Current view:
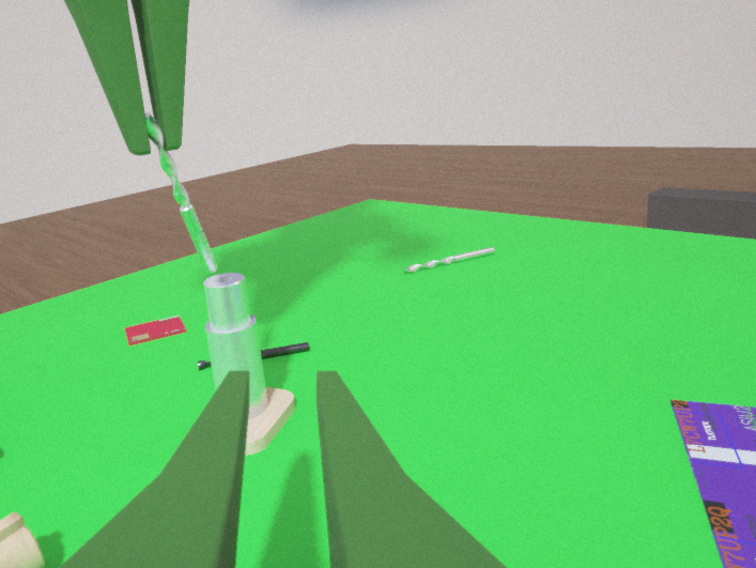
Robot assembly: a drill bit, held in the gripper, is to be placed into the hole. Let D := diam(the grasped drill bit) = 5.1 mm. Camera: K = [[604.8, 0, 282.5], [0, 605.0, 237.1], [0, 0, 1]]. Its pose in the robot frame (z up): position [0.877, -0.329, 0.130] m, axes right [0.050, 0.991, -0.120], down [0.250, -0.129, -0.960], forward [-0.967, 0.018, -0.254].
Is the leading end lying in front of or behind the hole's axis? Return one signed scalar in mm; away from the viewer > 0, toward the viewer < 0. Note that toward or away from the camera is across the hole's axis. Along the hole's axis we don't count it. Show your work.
Leading end at [212, 270], hole at [223, 279]
Gap along the axis ≈ 0.8 mm
Pushed straight in, it lands at [212, 272]
Its miss has a component of 8.8 px away from the viewer
Scale that way ≈ 0.77 px/mm
Offset = 8.8 / 0.77 = 11.4 mm
Final answer: +11.4
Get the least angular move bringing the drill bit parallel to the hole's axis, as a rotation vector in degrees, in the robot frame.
[-10, -16, 0]
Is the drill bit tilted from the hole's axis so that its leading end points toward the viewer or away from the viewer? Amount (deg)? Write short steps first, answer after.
If it were straight, the drill bit would be seen about 73° from end-on
It's seen about 59° from end-on
Its top leans 73 - 59 = 14° toward the viewer, so its leading end points away from the viewer
Final answer: Away, 14°
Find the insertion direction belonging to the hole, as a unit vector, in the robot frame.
[0.00, 0.00, -1.00]
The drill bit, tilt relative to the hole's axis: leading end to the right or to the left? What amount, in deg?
Right, 12°
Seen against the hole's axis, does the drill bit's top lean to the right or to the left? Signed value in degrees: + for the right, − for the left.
-12
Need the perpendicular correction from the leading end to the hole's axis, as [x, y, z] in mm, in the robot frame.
[10.9, 4.9, 0.0]
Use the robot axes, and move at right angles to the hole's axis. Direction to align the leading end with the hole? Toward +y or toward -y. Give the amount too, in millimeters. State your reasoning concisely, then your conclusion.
Move to the right ≈ 3.8 mm, along [-0.10, 0.99, 0.00]
Move away from the viewer ≈ -11.3 mm, along [-0.99, -0.10, 0.00]
y: 3.8 × 0.99 + -11.3 × -0.1 = 4.9 mm
Final answer: +y, 4.9 mm
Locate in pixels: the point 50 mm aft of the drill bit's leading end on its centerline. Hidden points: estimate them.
[165, 158]
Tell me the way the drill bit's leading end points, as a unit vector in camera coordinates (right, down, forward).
[0.27, 0.82, 0.51]
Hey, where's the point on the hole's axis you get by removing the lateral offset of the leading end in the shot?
[223, 277]
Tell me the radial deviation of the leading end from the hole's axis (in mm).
12.0 mm
